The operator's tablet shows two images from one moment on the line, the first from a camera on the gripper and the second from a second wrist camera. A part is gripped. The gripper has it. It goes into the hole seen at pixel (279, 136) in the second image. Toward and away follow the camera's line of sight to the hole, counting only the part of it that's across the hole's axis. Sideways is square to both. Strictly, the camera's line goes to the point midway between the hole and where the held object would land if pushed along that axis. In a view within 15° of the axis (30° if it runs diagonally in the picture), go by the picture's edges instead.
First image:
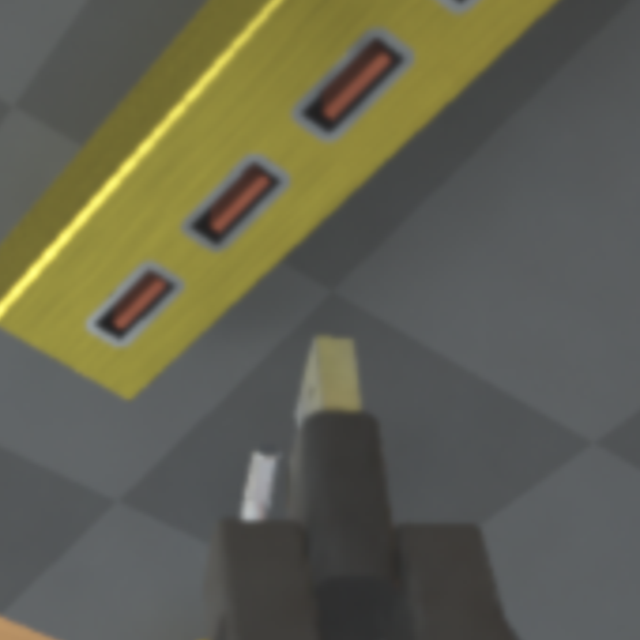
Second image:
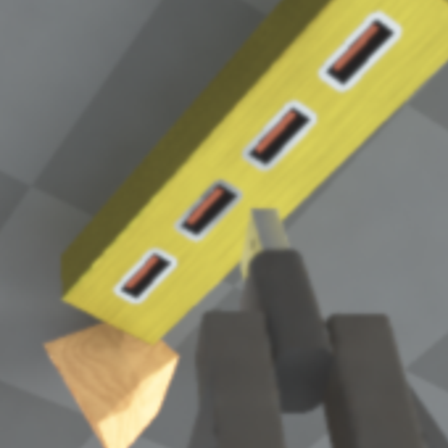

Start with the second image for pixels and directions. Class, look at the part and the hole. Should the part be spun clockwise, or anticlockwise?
clockwise
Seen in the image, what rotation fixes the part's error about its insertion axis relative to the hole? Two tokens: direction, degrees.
clockwise 34
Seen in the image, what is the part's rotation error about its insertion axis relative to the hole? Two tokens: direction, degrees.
anticlockwise 34
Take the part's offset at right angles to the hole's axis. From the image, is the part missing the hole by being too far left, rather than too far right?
Yes
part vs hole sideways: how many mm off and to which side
8.3 mm, left
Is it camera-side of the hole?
Yes.
